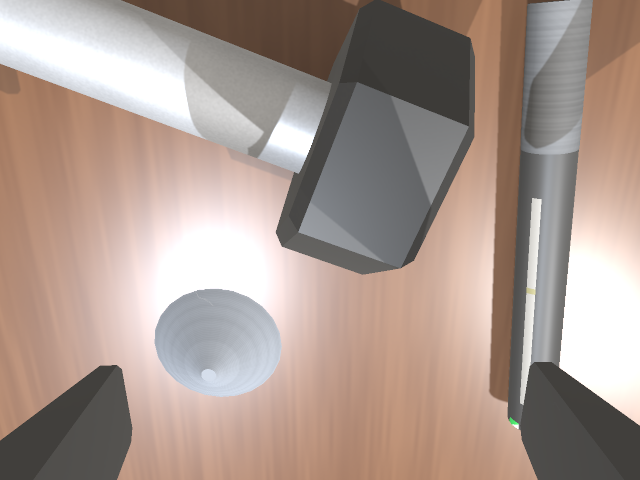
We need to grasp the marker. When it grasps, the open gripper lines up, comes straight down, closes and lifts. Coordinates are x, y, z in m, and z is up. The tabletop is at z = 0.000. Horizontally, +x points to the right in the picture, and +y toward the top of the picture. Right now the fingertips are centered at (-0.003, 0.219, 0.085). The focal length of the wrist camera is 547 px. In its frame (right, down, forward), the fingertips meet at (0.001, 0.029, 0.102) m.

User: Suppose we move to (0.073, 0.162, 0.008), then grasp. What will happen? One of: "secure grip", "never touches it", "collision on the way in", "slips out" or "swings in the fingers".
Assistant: secure grip
